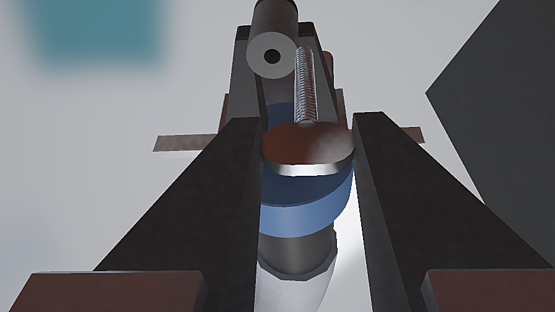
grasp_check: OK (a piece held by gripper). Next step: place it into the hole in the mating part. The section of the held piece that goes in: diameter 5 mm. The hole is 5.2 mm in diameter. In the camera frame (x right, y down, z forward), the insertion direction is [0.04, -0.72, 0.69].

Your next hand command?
Tilt the piece's back end 4 degrees away from the camera, pivoting on its tip. Shift the piece 9.2 mm left and 7.6 mm away from the camera. Then guide it straight in.
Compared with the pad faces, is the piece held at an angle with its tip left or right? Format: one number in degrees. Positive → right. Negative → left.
0
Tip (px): [303, 53]
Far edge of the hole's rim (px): [272, 63]
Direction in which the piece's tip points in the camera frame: [0.04, -0.67, 0.74]
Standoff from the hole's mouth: 11.0 mm
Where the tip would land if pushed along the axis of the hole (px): [303, 34]
